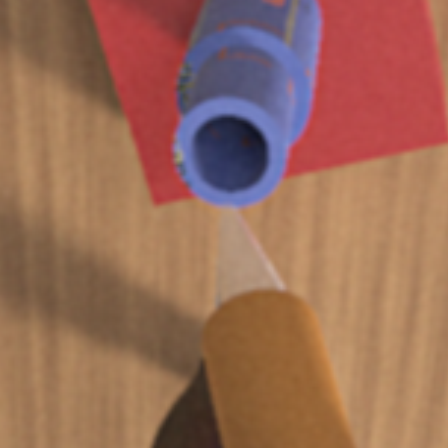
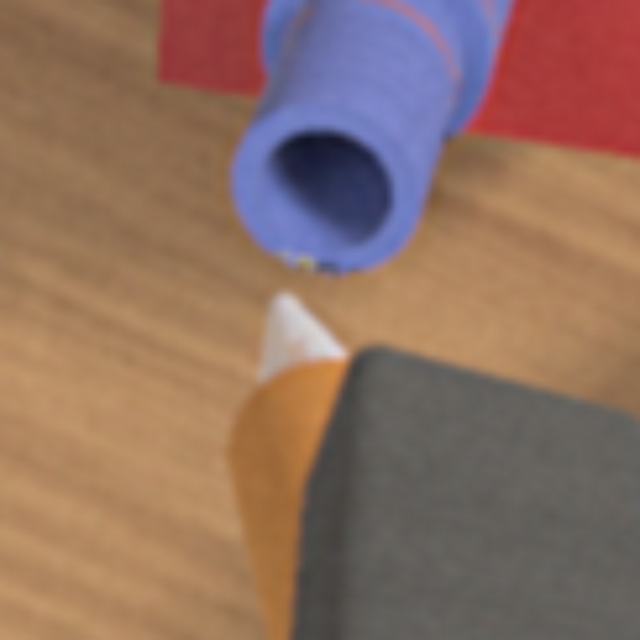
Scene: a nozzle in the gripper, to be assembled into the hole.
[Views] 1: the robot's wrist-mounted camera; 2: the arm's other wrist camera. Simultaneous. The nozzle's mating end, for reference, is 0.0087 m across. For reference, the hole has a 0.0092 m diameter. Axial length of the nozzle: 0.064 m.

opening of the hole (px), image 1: (230, 153)
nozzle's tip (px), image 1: (227, 210)
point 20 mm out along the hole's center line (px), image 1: (214, 220)
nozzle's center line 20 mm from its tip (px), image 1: (259, 331)
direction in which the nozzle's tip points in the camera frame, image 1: [-0.20, -0.75, 0.63]
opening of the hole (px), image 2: (326, 190)
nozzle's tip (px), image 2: (283, 308)
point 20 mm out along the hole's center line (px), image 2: (270, 346)
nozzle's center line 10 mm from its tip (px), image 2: (304, 374)
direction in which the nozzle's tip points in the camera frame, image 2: [-0.17, -0.54, 0.83]
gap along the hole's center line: 17 mm
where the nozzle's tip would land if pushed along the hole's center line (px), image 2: (331, 176)
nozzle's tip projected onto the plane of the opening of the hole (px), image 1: (239, 153)
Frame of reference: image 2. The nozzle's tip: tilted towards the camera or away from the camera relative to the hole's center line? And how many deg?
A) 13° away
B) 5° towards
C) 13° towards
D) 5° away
A
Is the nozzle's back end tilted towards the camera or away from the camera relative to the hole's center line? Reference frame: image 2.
towards
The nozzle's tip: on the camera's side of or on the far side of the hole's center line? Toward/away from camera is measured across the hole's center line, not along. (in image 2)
camera's side
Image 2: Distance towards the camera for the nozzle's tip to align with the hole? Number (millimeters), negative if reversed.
-1
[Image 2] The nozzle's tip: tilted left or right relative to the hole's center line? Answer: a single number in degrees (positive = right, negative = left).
-14
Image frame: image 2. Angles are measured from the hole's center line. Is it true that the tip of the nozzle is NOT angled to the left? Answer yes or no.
no
